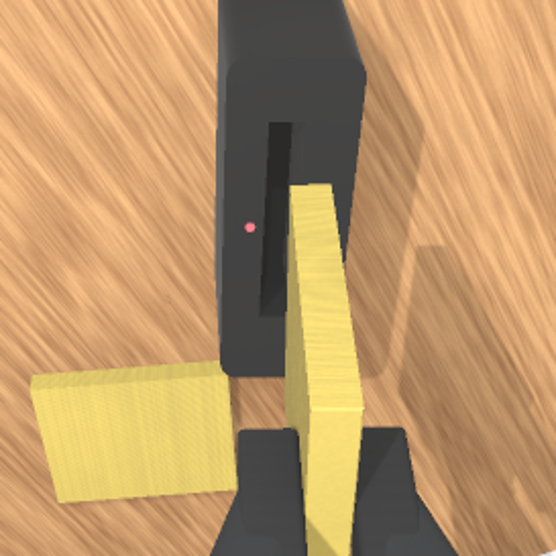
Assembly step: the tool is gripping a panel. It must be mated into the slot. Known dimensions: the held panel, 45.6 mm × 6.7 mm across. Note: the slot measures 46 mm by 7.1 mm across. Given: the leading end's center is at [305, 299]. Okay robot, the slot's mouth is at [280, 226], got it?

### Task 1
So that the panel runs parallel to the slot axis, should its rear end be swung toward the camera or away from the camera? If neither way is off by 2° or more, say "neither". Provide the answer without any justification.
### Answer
neither
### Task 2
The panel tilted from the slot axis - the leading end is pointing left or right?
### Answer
right
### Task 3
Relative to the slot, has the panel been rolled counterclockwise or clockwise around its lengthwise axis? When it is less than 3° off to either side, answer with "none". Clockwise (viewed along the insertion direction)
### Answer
none
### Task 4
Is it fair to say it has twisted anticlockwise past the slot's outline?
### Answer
Yes
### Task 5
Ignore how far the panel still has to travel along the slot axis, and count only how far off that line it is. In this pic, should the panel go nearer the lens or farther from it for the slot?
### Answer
Farther
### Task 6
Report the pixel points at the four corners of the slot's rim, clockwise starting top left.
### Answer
[269, 122], [305, 122], [290, 316], [259, 317]
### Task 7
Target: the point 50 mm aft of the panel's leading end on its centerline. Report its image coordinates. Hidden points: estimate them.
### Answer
[325, 501]
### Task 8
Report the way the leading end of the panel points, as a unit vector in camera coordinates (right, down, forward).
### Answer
[0.00, -0.69, 0.72]
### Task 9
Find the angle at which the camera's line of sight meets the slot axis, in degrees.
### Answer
31°
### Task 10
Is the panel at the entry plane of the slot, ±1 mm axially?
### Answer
no
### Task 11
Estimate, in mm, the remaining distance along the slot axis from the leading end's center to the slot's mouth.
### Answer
36.0 mm
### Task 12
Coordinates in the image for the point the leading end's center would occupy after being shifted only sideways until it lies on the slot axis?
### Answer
[295, 329]
